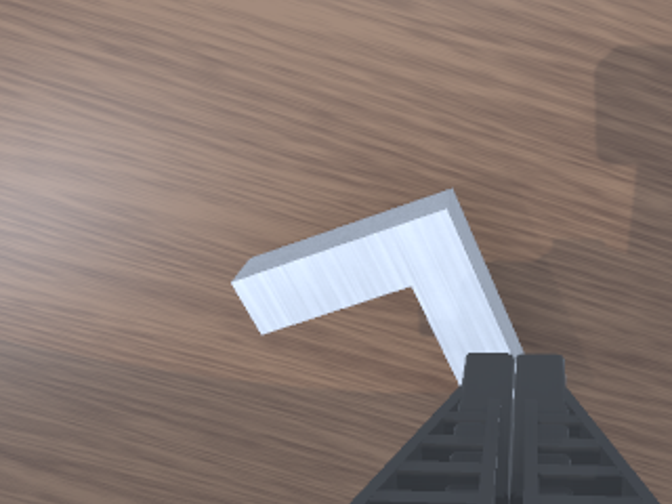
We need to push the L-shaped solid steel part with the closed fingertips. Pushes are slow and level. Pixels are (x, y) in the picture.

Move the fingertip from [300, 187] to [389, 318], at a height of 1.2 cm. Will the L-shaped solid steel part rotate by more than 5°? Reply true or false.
true
